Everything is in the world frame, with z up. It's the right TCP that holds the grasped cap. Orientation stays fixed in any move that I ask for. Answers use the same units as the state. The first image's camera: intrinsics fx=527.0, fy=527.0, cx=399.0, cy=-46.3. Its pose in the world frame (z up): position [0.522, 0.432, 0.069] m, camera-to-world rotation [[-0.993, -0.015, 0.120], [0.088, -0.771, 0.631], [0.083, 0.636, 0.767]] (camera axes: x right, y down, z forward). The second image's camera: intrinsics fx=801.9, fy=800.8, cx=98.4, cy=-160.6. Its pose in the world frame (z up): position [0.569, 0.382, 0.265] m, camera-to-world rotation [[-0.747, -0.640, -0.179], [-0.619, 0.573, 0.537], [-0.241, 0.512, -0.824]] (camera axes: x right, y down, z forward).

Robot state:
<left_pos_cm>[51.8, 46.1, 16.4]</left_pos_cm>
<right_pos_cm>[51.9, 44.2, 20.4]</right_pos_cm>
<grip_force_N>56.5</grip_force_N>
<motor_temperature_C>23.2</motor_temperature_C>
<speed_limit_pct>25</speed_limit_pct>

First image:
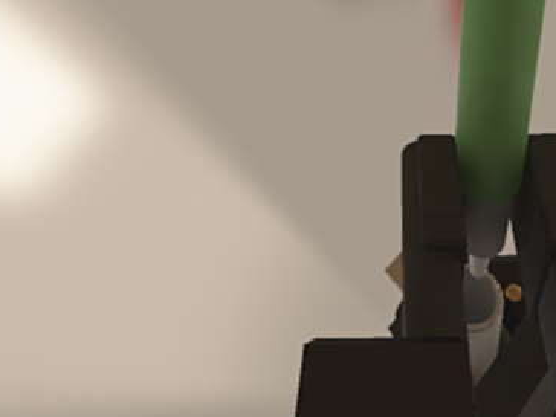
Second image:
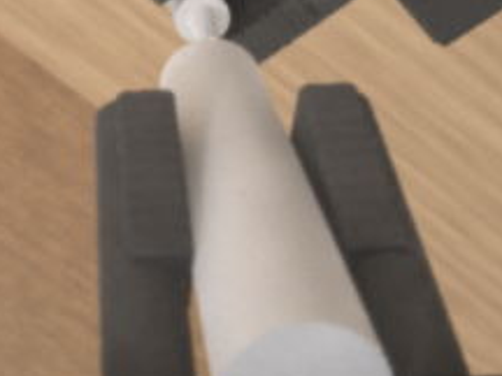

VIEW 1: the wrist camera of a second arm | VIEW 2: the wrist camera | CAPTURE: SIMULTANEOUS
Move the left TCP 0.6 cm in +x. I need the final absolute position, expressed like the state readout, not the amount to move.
[52.4, 46.1, 16.4]
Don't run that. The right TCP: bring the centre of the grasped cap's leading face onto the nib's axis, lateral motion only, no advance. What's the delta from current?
[-0.1, -0.1, -0.1]
